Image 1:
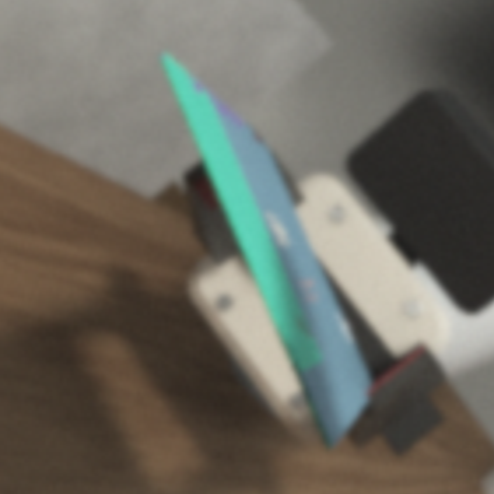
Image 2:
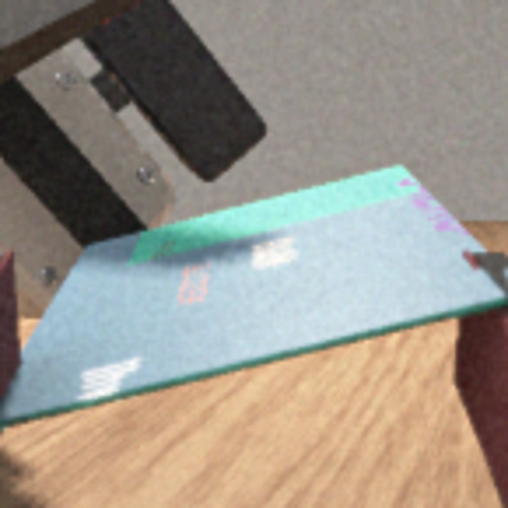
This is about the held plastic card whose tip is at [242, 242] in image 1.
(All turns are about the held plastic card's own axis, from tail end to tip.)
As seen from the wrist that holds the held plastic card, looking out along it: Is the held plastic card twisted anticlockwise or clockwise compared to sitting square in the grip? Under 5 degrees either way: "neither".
Anticlockwise
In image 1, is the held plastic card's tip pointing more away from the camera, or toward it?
Toward
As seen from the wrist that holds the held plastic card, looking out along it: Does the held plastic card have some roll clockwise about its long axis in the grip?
No
